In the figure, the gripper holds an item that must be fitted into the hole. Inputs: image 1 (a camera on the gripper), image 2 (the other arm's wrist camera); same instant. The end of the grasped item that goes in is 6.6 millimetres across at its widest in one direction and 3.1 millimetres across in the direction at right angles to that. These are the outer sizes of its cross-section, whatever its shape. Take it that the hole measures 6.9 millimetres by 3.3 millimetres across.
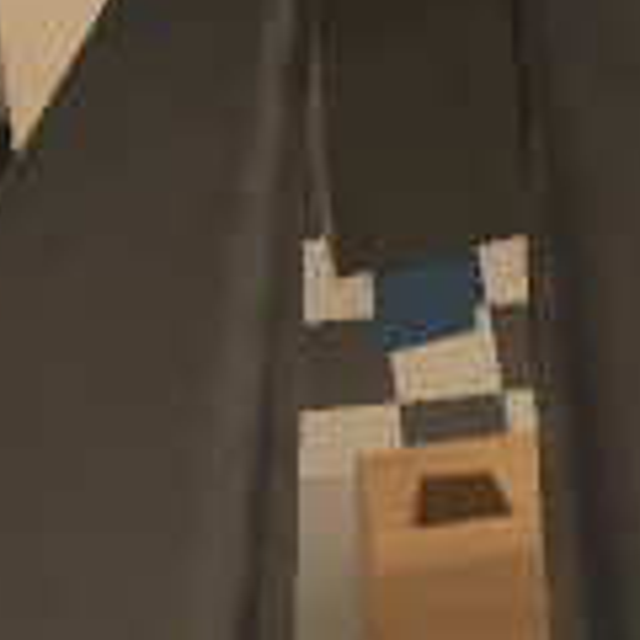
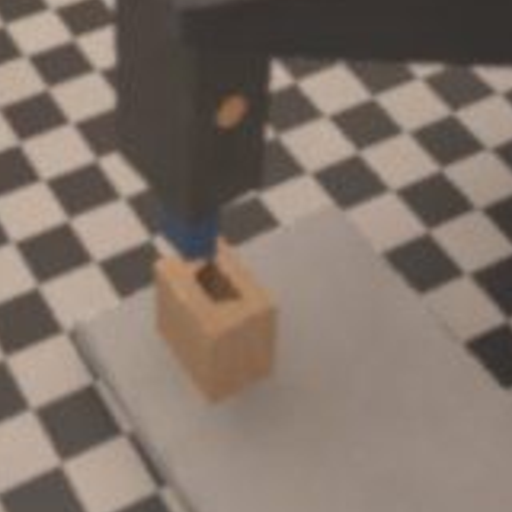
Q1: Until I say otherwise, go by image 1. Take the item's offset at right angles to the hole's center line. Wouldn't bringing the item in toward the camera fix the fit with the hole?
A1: Yes

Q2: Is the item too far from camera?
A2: Yes

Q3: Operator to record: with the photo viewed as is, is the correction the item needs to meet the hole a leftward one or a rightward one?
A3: Rightward

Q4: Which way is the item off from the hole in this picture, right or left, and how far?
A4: Left, 2.3 mm

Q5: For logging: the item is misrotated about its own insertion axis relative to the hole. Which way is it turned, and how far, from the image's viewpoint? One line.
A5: counterclockwise 5.9 degrees

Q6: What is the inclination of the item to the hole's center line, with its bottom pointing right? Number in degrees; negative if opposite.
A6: 1.9

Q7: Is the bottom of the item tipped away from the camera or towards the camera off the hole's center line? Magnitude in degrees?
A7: 0.7° away
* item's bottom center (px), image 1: (421,324)
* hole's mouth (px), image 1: (456,496)
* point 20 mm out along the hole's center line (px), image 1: (459,285)
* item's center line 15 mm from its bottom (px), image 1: (413,160)
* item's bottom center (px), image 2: (185,244)
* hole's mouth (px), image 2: (215,282)
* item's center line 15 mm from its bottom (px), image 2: (189,146)
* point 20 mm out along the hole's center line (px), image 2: (217,157)
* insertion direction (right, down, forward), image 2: [0.02, 0.75, 0.66]
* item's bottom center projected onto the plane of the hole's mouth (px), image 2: (186,309)
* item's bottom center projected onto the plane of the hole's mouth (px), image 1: (421,436)
